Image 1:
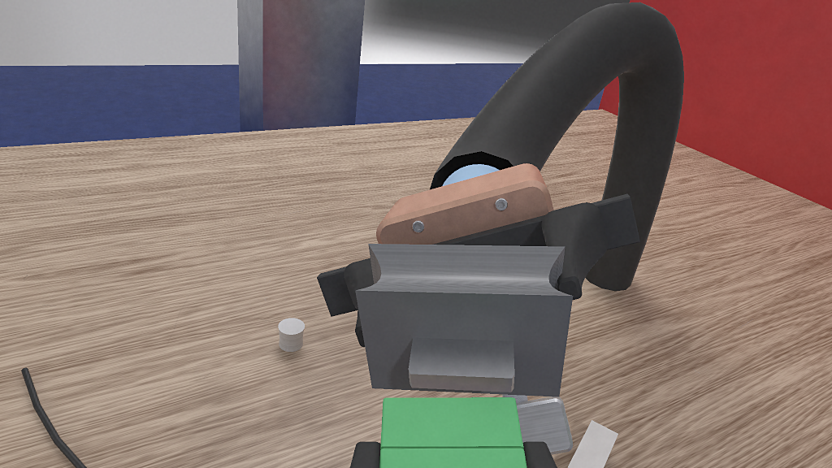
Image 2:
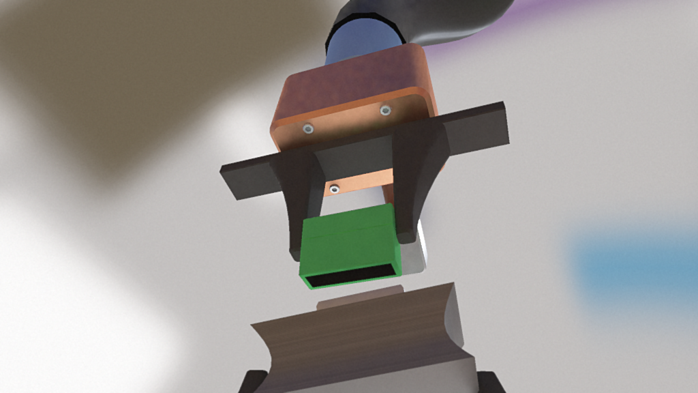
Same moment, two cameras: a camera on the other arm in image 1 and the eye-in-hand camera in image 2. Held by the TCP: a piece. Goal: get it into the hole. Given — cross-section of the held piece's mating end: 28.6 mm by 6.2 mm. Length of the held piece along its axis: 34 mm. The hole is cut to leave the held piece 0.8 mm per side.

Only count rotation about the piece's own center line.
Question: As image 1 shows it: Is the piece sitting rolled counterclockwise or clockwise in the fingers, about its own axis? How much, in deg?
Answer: 15 deg clockwise
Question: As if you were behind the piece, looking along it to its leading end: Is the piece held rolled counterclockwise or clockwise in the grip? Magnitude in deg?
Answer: 15 deg counterclockwise
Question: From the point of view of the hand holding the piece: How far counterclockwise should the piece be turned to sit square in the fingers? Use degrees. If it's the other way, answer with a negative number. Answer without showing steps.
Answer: -15
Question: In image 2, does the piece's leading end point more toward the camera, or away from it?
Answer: Away
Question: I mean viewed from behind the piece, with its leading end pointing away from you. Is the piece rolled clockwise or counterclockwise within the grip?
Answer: Counterclockwise
